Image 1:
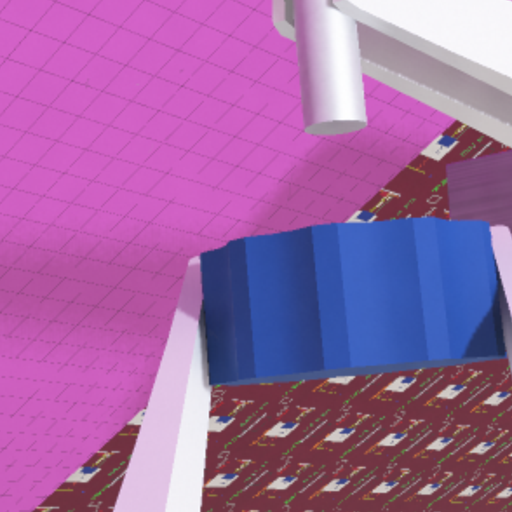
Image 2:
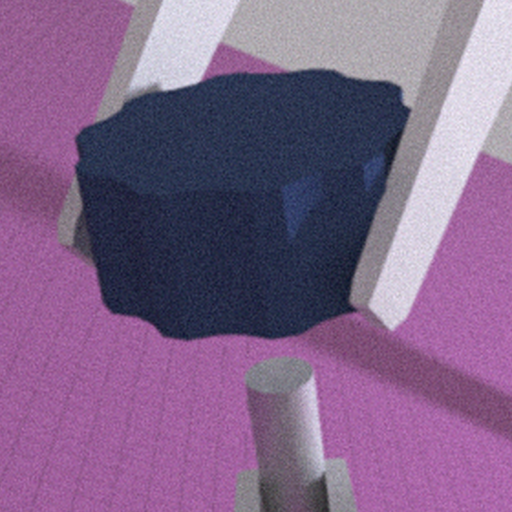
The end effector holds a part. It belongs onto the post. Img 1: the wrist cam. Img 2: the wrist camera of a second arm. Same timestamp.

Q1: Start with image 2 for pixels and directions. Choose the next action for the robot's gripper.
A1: It's lined up and straight, so push it straight on.
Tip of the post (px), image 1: [335, 127]
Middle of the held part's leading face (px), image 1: [347, 243]
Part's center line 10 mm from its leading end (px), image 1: [356, 336]
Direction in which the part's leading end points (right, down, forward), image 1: [-0.09, -0.97, 0.23]
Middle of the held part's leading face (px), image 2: [263, 259]
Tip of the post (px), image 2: [278, 374]
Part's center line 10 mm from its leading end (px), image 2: [249, 162]
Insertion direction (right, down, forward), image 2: [0.10, 0.87, 0.49]
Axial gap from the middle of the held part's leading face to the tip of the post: 13.0 mm
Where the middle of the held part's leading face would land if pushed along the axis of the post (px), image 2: [278, 374]
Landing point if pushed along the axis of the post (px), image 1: [335, 127]
